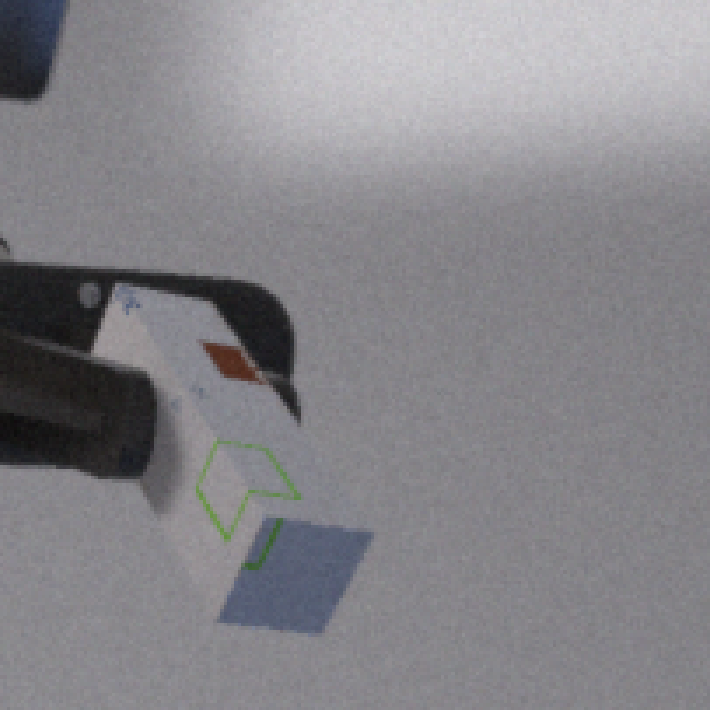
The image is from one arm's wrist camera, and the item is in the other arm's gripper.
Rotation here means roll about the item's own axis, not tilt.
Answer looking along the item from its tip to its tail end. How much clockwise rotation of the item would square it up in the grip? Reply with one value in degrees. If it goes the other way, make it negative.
-7

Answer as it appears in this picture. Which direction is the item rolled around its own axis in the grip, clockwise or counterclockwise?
clockwise

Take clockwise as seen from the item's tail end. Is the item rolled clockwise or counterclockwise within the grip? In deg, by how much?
7° counterclockwise
